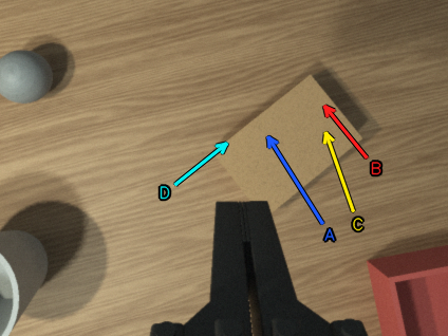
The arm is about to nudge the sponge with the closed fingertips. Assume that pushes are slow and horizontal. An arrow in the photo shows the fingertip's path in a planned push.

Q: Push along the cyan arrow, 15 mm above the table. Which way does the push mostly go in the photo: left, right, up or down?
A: right

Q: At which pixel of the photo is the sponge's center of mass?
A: [284, 145]

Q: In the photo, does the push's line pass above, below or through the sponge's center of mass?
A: Above it

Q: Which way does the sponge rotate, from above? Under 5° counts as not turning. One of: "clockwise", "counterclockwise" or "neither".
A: clockwise
